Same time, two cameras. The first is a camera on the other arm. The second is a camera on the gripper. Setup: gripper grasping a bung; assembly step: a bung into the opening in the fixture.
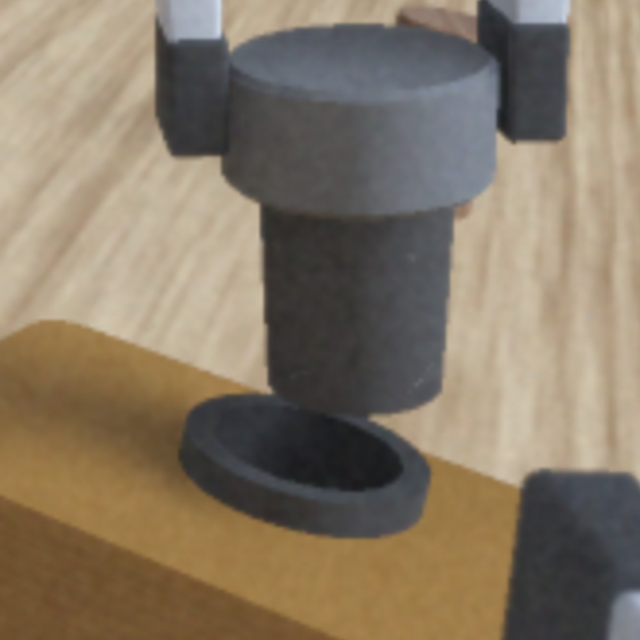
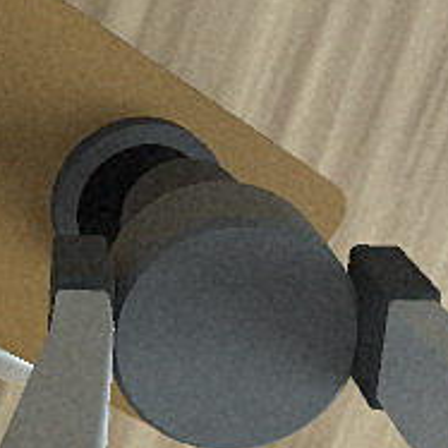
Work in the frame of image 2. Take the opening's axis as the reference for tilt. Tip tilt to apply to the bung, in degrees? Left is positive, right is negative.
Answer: +11°
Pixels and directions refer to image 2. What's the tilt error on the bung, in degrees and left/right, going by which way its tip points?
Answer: 11° right
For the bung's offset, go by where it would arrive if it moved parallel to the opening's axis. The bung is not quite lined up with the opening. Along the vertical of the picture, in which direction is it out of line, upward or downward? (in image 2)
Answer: Upward
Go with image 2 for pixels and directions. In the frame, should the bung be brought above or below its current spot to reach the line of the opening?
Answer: Below
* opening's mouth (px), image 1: x=307, y=446
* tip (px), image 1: x=354, y=381
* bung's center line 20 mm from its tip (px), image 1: x=355, y=229
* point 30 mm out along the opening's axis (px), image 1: x=358, y=222
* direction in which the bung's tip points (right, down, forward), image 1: [0.06, 0.95, 0.30]
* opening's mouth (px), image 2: x=144, y=209
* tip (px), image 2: x=185, y=220
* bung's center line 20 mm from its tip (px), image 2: x=206, y=269
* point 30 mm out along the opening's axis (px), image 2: x=207, y=283
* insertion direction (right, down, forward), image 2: [-0.23, -0.25, 0.94]
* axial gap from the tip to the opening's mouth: 9 mm
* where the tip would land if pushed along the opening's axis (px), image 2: x=167, y=201
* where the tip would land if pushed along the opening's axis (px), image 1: x=339, y=446
